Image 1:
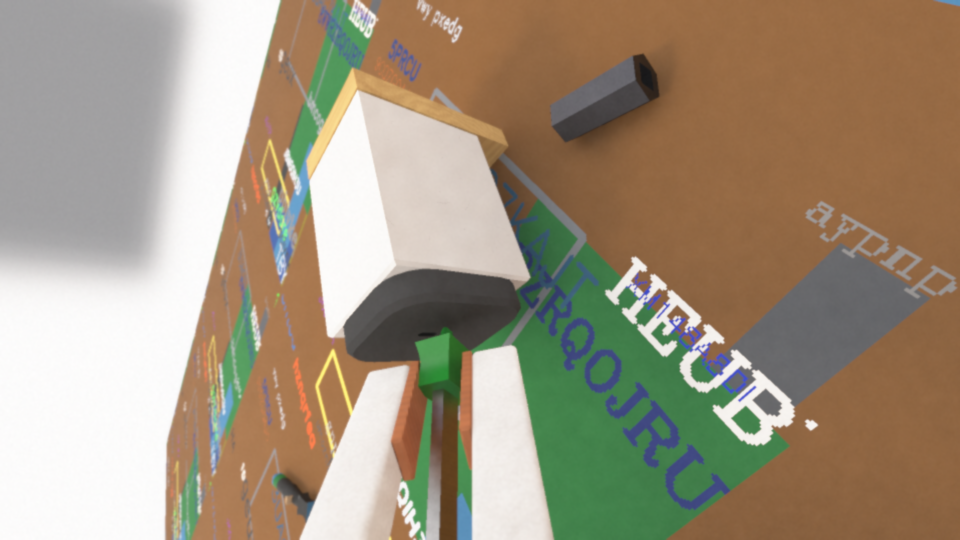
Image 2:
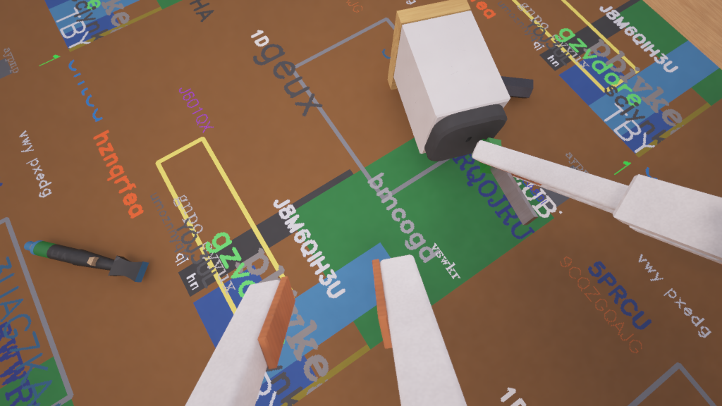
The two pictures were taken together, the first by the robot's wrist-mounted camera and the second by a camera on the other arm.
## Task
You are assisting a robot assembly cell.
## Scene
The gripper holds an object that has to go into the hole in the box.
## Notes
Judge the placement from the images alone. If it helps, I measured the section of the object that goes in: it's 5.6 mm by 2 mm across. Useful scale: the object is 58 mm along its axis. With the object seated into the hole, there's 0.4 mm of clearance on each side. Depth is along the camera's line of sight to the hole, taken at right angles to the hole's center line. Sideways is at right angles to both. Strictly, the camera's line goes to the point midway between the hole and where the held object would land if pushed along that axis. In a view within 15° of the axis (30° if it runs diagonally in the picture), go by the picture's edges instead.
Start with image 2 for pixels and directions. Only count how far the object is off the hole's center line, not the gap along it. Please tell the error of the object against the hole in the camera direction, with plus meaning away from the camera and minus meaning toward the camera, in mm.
+4.8 mm
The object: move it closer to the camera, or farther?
Closer
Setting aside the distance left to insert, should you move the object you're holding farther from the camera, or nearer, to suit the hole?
Nearer
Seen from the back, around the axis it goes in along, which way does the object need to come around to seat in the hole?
Counterclockwise
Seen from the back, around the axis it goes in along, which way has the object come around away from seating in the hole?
Clockwise
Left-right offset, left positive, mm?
-6.3 mm
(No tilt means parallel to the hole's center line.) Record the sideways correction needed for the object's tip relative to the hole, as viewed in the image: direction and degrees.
Right, 7°
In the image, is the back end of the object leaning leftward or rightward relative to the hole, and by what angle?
Rightward, 7°
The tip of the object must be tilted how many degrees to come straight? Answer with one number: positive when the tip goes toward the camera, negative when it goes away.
+16°
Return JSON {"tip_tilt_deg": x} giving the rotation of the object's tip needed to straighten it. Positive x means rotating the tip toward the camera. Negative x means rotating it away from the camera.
{"tip_tilt_deg": 16}
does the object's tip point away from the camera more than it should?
yes
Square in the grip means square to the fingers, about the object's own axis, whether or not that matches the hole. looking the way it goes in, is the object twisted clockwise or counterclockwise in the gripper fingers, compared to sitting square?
counterclockwise
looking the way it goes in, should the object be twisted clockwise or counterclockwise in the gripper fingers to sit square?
clockwise
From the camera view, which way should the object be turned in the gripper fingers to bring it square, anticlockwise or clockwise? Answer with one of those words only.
clockwise
